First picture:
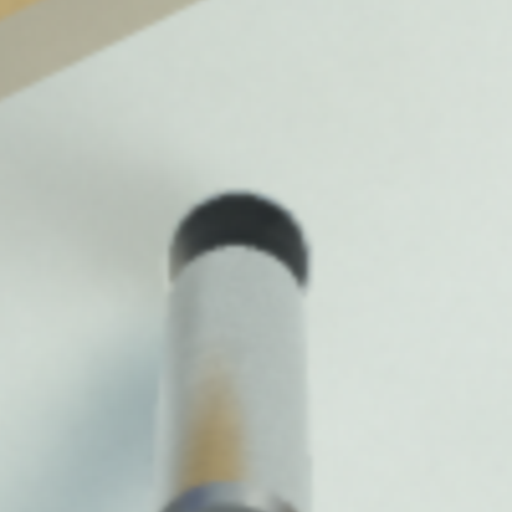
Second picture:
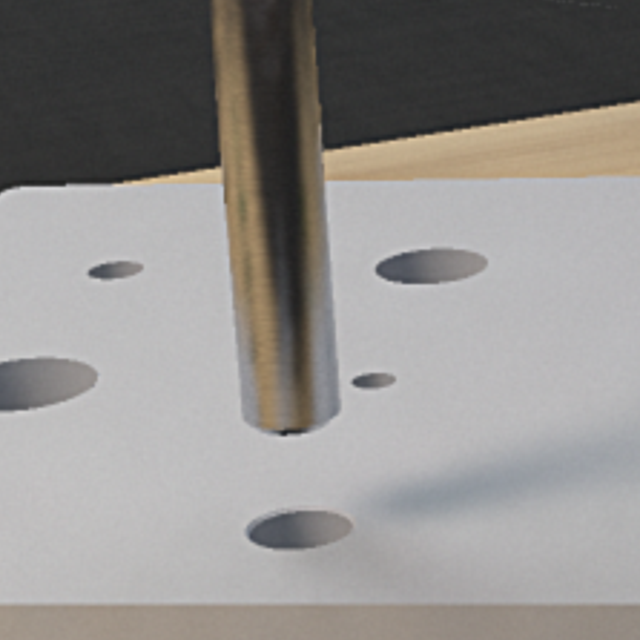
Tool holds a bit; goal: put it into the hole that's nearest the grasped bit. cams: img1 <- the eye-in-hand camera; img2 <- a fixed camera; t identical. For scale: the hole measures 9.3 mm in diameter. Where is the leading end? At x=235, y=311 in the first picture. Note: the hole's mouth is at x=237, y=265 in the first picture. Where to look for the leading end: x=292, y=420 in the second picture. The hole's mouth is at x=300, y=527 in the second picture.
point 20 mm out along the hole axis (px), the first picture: x=234, y=362
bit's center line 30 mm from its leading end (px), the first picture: x=231, y=477
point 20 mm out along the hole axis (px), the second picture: x=285, y=317
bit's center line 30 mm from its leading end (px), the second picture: x=267, y=97
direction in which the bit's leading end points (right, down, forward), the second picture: [0.05, 0.97, 0.22]
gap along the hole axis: 10.2 mm
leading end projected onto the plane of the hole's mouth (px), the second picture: x=300, y=527
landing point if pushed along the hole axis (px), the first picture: x=237, y=264
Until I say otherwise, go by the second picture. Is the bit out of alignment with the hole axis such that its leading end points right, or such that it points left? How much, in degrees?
right, 0.1 degrees
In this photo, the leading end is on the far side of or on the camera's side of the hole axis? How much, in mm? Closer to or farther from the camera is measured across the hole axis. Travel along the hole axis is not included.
camera's side, 0.1 mm
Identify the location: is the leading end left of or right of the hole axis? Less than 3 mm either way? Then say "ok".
ok
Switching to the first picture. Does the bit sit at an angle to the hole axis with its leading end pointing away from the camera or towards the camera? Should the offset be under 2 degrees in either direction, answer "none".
none
